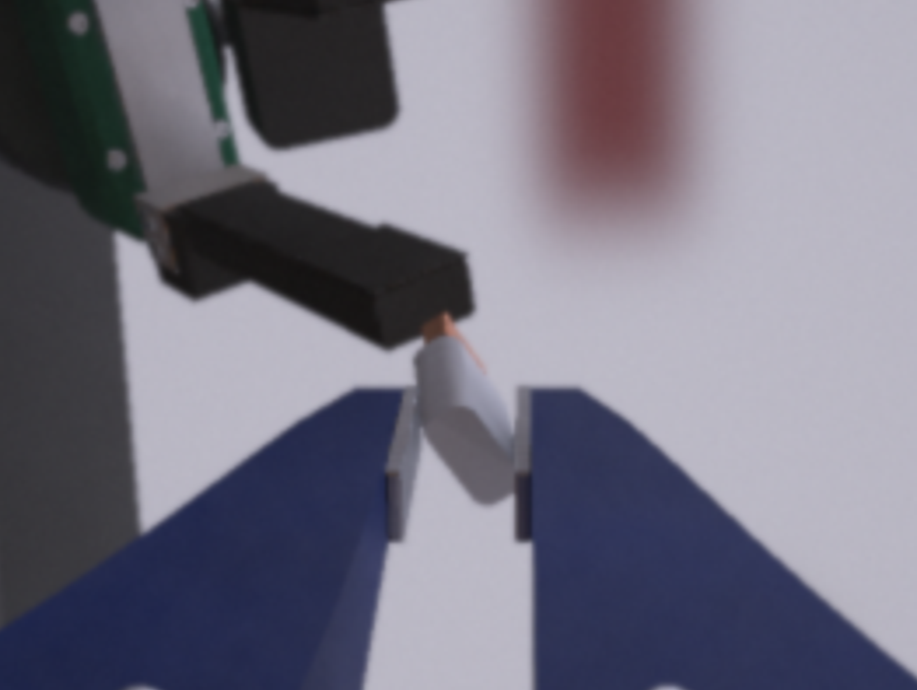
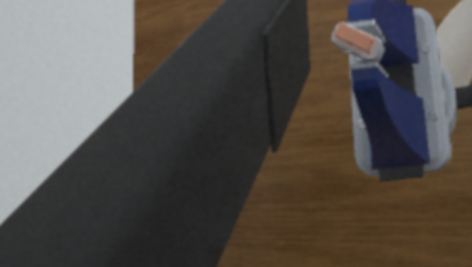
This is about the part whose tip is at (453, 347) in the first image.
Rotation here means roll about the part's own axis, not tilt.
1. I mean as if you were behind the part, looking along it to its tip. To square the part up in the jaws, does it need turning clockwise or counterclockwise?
clockwise
